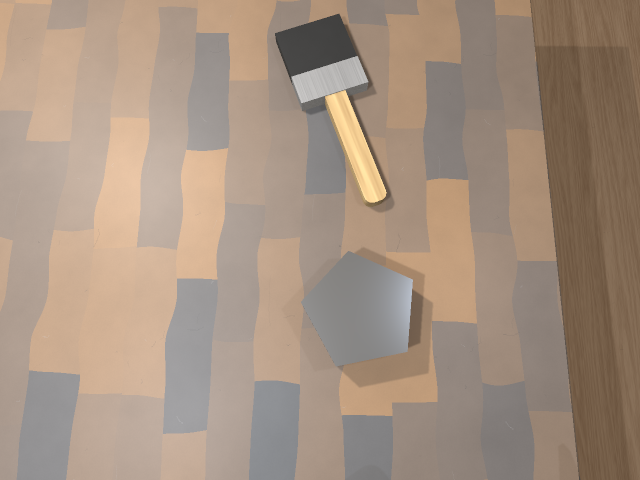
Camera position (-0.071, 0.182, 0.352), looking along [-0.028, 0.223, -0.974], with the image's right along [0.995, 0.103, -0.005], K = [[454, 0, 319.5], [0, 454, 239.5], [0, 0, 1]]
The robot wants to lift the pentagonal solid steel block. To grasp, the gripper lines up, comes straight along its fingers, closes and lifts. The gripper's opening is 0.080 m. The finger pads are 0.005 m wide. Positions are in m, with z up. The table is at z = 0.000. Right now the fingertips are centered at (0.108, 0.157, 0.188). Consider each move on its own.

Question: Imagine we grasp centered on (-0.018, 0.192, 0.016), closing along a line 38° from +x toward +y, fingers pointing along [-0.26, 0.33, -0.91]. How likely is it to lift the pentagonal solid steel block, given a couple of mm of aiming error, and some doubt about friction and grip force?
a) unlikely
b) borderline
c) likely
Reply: a

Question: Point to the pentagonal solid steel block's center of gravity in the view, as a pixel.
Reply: (359, 310)

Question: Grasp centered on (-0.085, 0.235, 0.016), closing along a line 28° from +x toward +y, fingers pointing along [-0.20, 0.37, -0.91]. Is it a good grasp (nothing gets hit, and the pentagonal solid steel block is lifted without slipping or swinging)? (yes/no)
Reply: no
